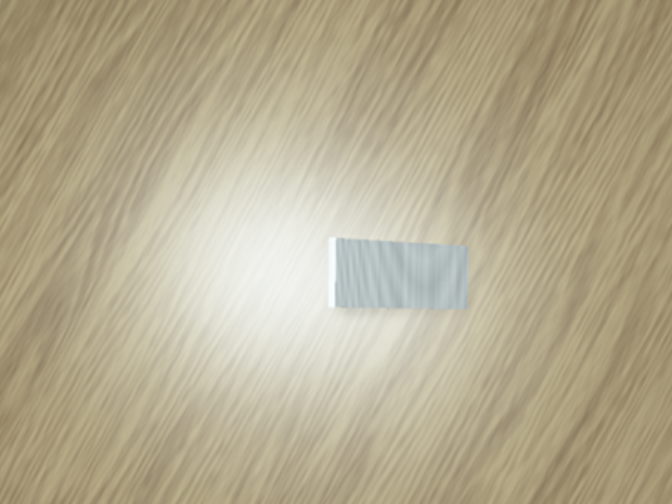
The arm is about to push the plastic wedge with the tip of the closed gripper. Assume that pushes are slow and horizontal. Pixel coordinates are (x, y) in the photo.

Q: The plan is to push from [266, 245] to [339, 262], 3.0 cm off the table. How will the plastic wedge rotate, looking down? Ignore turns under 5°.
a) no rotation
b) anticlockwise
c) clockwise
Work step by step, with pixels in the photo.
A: In the photo, it goes mostly right.
The center of mass is at [381, 275].
The push's line passes through the center of mass.
Pushing right, through the center of mass, slides it with almost no turn.
Answer: a
